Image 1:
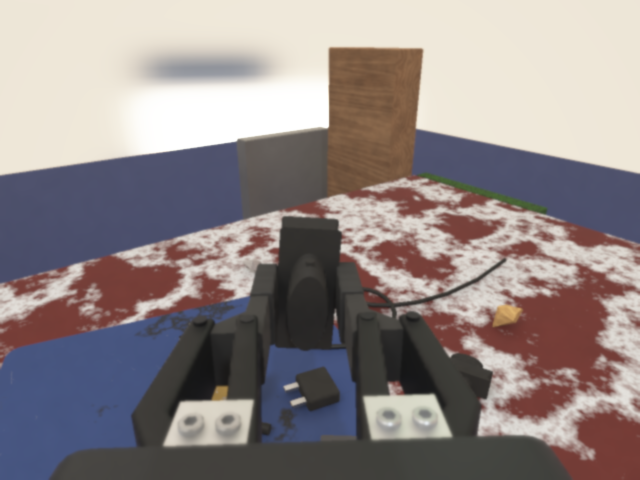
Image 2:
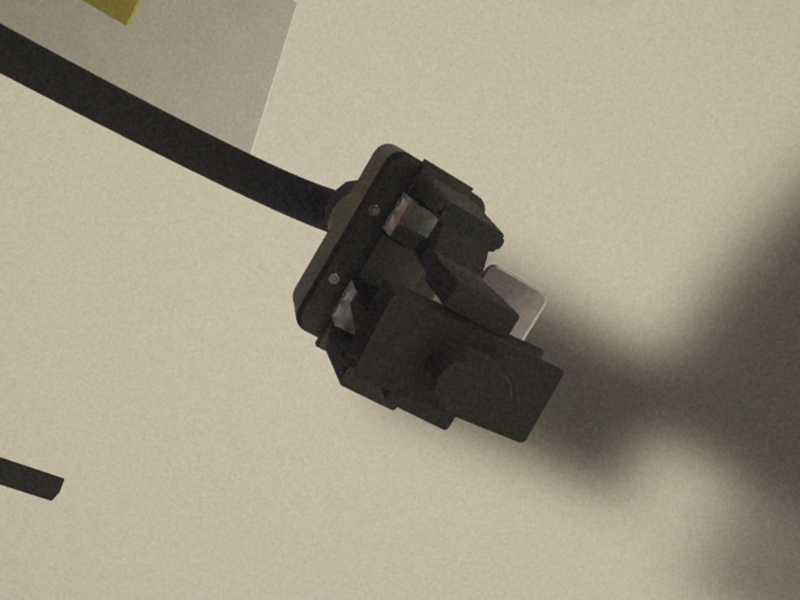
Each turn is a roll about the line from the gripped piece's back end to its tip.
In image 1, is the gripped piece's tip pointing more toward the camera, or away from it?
away
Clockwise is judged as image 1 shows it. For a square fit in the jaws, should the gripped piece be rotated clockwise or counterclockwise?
counterclockwise
